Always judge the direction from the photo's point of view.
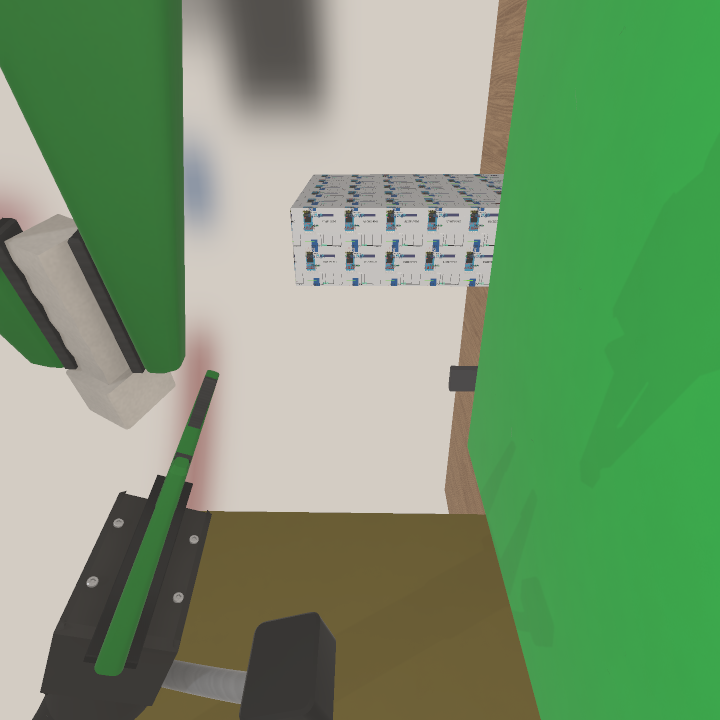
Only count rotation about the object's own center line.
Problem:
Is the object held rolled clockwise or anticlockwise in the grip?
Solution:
clockwise

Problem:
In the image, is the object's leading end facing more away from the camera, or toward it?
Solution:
away

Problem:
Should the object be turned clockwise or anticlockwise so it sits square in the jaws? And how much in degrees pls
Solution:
anticlockwise, 24.6 degrees
